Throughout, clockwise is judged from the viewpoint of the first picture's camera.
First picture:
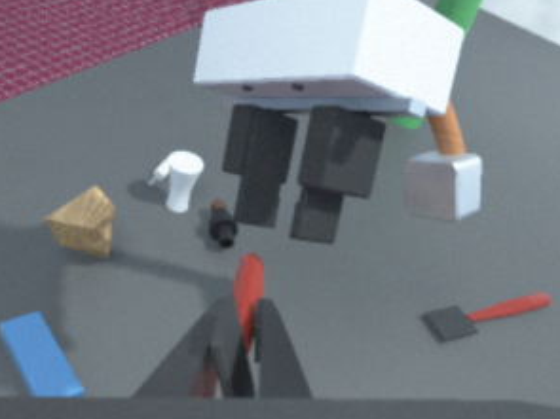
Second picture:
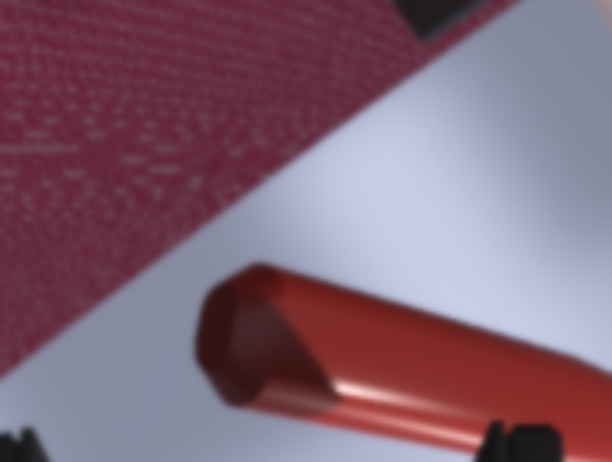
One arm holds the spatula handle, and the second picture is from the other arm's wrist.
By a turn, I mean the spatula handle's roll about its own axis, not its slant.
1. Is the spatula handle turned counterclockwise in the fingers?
Yes

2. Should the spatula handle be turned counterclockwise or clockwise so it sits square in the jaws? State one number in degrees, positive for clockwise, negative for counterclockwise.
12
